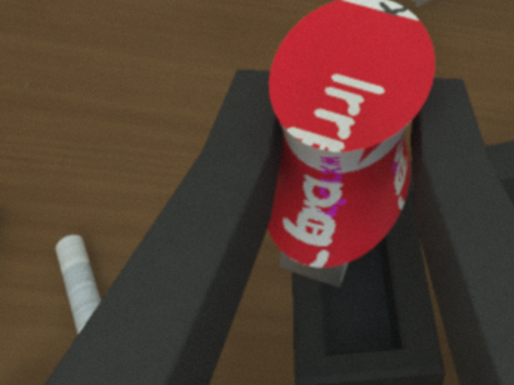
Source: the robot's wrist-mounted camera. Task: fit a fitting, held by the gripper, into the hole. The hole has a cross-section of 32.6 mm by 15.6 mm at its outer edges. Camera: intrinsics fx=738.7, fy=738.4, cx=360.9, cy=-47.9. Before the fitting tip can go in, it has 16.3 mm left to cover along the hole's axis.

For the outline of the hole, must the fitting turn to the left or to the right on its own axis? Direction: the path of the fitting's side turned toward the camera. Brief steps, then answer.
Across its tip, its midline runs from (305, 213) to (358, 230)
Matched to the hole, that would run from (304, 222) to (359, 221)
So it's rolled about 22° to the left
So: right
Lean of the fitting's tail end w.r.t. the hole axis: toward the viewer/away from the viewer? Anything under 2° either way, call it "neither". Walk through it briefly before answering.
If it were straight, the fitting would be seen about 36° from end-on
It's seen about 37° from end-on
Its tail end leans 37 - 36 = 1° away from the viewer, so its tip points toward the viewer
So: neither
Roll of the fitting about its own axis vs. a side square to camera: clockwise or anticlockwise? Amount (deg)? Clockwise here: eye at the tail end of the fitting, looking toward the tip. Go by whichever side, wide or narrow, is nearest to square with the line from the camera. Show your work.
Across its tip, its midline runs from (305, 213) to (358, 230)
Square to the camera, that would run from (304, 217) to (359, 225)
So it's rolled about 11° clockwise
So: 11° clockwise
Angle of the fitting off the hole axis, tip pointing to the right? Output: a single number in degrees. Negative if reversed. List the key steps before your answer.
Tip at (332, 221)
30 mm back along its center line: (346, 123)
If it were straight, that would be at (335, 124)
The difference has a component of 10.9 px to the right
At about 5.17 px/mm, that's 10.9 / 5.17 = 2.1 mm
Its tail end leans asin(2.1 / 30) = 4° that way, so its tip points to the left
So: -4
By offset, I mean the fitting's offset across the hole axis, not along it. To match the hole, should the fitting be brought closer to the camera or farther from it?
Closer
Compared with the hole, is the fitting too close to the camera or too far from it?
Too far
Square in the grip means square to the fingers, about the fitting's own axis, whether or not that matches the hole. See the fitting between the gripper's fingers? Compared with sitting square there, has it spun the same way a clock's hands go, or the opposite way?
It has spun the same way as a clock's hands, by 15°.
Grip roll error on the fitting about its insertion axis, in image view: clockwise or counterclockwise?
clockwise
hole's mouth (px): (357, 276)
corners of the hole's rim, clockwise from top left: (318, 216), (382, 212), (402, 345), (327, 351)
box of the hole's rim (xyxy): [318, 212, 402, 351]
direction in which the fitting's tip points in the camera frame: [-0.11, 0.83, 0.55]
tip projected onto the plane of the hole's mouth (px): (330, 266)
